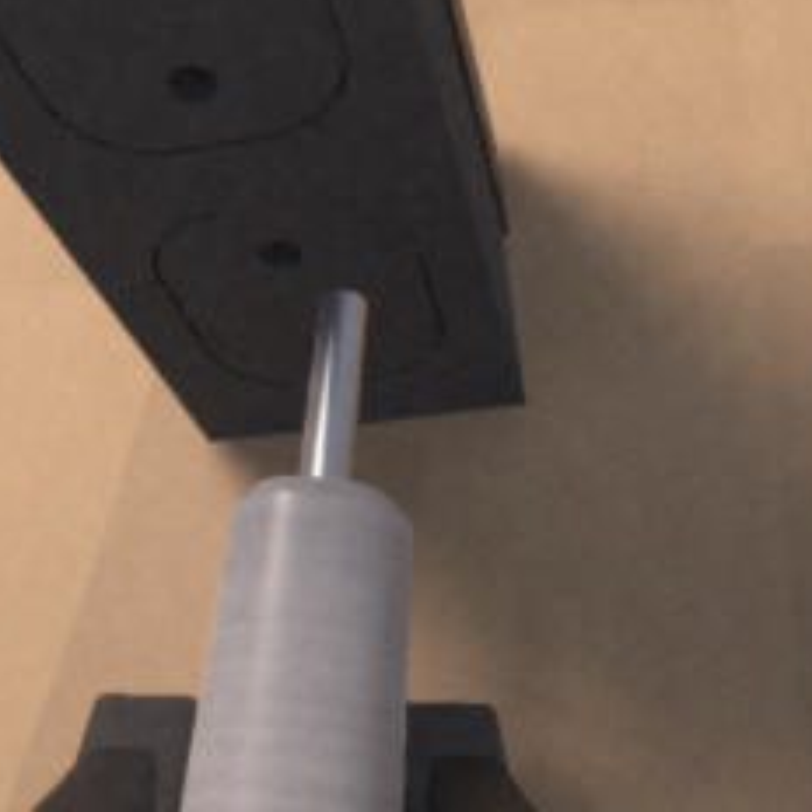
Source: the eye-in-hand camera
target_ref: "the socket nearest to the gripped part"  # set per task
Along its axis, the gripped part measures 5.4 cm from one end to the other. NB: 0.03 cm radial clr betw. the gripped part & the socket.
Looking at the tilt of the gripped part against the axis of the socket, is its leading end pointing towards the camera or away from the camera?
Towards
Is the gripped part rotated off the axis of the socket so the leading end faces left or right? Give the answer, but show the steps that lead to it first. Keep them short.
Leading end at (340, 344)
30 mm back along its center line: (302, 720)
If it were straight, that would be at (334, 715)
The difference has a component of 31.4 px left
At about 13.15 px/mm, that's 31.4 / 13.15 = 2.4 mm
Its rear end leans asin(2.4 / 30) = 5° that way, so its leading end points right
Final answer: Right
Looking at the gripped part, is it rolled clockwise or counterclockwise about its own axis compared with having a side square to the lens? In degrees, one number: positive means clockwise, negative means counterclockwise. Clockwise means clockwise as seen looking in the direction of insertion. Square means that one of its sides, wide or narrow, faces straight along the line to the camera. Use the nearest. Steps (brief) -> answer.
Across its leading end, its midline runs from (319, 342) to (361, 346)
Square to the camera, that would run from (319, 341) to (361, 346)
So it's rolled about 0°
Final answer: 0
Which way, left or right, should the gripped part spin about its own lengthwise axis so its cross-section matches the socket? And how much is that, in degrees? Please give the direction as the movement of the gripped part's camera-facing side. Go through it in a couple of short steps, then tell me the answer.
Across its leading end, its midline runs from (319, 342) to (361, 346)
Matched to the socket, that would run from (320, 344) to (360, 343)
So it's rolled about 17° right
Final answer: Left, 17°
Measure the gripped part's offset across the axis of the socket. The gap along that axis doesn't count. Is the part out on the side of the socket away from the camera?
No
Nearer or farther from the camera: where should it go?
farther
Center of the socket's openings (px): (304, 302)
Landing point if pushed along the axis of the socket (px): (341, 256)
